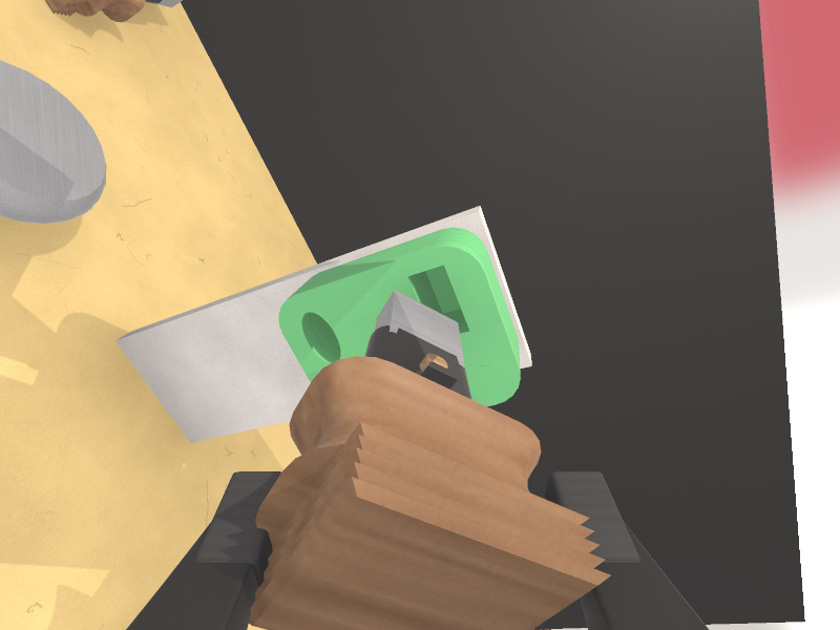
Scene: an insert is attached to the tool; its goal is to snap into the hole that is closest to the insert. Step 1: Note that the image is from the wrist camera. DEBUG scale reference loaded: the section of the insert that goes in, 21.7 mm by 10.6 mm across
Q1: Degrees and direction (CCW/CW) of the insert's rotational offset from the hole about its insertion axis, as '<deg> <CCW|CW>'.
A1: 37 CCW

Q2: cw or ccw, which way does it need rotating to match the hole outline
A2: cw

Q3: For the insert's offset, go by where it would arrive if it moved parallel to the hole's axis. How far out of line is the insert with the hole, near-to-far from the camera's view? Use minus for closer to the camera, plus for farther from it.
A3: +4.8 mm

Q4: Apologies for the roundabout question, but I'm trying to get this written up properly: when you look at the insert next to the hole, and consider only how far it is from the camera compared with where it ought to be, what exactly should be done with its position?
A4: Move it closer to the camera

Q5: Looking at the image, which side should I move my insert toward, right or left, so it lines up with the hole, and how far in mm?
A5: Right, 4.6 mm

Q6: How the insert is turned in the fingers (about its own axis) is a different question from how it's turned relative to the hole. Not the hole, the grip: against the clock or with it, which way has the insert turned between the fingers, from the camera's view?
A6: with

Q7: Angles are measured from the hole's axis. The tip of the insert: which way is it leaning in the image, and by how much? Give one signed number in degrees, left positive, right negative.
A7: 11°

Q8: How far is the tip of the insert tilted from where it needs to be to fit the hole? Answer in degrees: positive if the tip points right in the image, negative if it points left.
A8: -11°

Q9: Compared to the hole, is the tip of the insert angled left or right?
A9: Left.
